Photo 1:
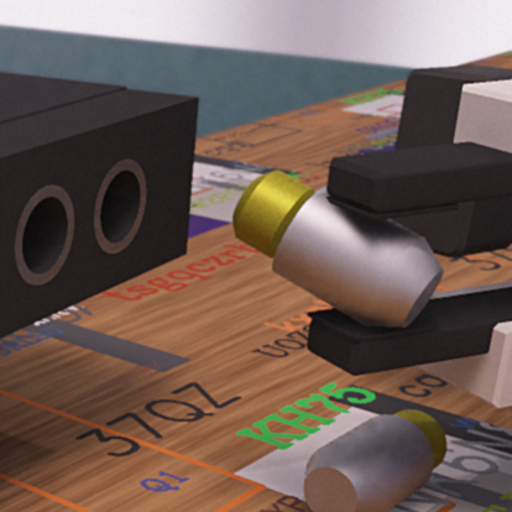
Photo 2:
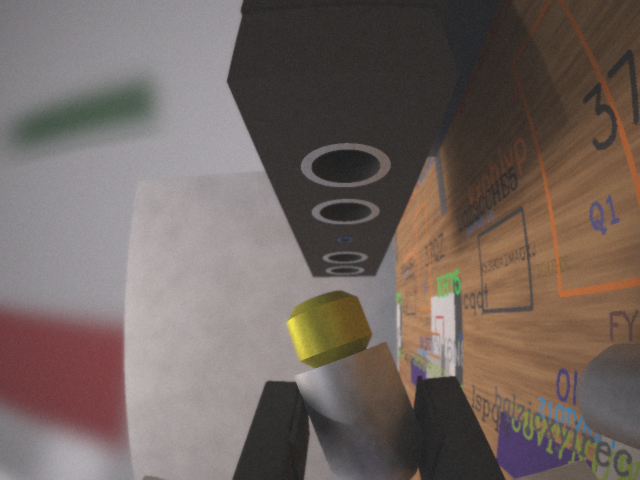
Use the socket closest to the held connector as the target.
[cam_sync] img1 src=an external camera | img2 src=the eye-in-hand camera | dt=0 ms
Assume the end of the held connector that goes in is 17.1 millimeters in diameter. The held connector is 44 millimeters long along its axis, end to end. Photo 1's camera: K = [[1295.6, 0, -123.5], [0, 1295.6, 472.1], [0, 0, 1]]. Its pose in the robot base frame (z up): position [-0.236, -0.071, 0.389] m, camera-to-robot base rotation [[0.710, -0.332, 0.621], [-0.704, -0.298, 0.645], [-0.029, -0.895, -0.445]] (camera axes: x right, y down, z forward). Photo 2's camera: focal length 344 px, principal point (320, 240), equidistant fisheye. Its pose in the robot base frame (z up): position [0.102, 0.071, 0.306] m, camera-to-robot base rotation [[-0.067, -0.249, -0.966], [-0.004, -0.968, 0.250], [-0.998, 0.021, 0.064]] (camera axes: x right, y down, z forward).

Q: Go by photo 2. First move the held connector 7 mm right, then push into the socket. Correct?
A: Not yet. Tilt the held connector's tail end 20° left and 3° to the far side, pivoting on its tip. Then make that move, and guide it straight in.
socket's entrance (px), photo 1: (120, 206)
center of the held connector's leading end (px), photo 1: (248, 199)
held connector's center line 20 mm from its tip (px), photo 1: (325, 243)
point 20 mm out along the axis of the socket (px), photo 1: (193, 220)
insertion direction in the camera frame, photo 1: [-0.74, -0.28, 0.61]
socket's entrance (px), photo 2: (345, 167)
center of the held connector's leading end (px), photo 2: (318, 300)
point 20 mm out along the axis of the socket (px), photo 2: (348, 243)
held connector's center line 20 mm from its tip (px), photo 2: (350, 384)
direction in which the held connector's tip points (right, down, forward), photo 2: [-0.34, -0.88, 0.33]
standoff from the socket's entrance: 33 mm
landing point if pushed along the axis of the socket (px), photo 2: (318, 168)
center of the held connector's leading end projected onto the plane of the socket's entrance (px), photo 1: (121, 178)
